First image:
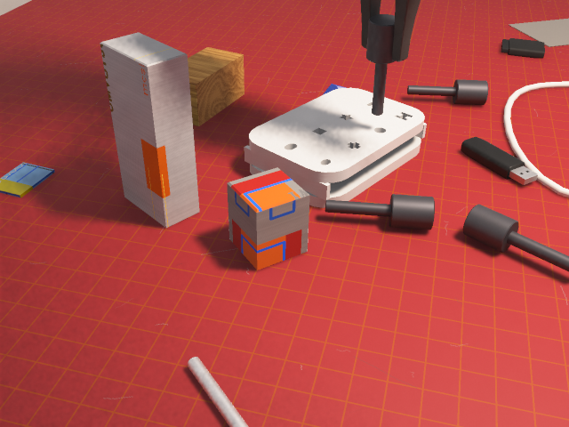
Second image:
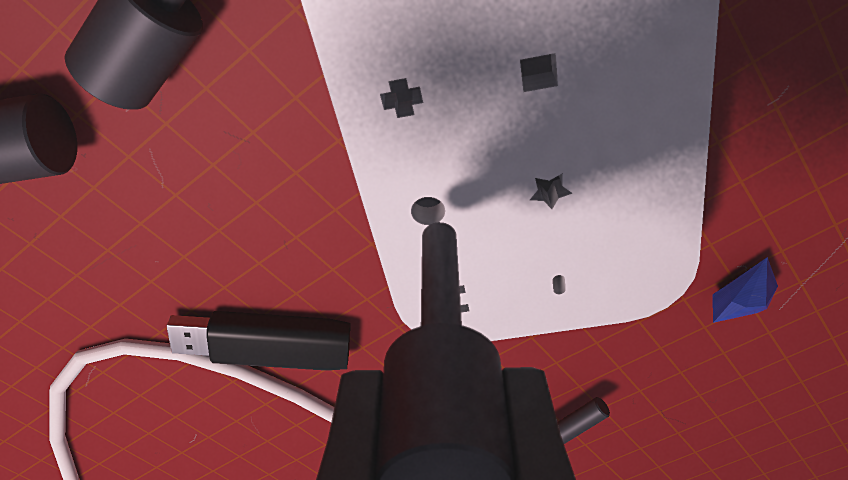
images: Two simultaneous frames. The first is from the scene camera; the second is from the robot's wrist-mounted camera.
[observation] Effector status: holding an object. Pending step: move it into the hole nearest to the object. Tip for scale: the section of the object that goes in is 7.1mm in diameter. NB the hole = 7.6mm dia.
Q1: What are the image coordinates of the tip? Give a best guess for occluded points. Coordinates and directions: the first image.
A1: [377, 113]

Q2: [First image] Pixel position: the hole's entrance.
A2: [380, 130]

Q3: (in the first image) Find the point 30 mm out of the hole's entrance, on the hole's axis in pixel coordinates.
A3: [385, 85]

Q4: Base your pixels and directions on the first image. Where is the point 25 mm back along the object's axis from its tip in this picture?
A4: [380, 75]

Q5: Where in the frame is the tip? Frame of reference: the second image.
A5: [439, 235]

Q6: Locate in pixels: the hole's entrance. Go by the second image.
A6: [428, 211]

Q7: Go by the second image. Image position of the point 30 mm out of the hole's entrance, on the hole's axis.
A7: [429, 304]

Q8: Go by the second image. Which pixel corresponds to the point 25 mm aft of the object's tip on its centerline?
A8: [441, 316]

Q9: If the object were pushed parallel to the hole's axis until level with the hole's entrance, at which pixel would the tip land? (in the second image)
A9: [438, 203]

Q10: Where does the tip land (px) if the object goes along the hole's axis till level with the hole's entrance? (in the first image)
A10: [375, 129]

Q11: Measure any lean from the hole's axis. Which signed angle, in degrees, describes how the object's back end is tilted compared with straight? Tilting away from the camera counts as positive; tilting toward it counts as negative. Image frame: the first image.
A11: -2.2°
